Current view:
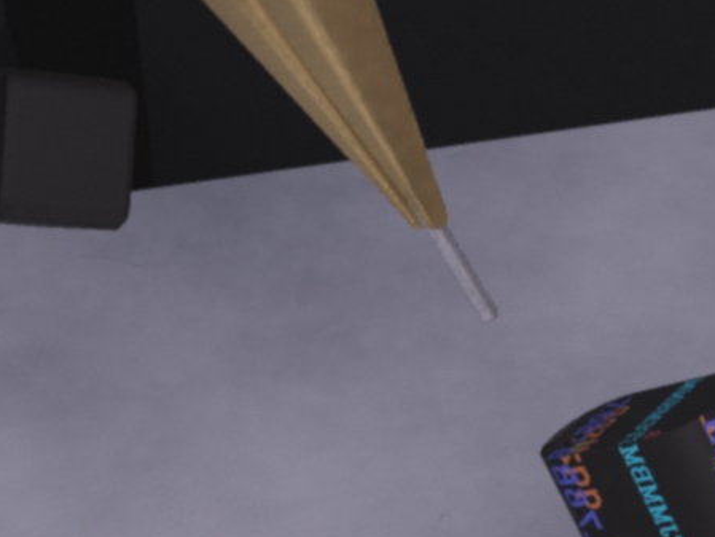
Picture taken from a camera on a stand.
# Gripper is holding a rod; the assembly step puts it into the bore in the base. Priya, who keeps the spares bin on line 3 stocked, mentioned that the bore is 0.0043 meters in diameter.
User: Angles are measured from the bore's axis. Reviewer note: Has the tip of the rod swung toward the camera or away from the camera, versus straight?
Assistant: The tip has swung 7.5° away from the camera.

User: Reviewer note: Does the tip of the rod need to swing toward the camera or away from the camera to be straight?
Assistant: The tip needs to swing 7.5° toward the camera.

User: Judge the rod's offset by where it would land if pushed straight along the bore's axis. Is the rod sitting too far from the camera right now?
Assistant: Yes

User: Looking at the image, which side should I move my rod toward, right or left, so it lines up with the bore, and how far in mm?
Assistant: Right, 4 mm

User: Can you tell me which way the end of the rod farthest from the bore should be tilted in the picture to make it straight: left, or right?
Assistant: Right

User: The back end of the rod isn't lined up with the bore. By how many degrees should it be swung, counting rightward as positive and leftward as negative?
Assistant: +4.6°

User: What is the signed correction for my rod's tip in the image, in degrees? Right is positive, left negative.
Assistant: -4.6°
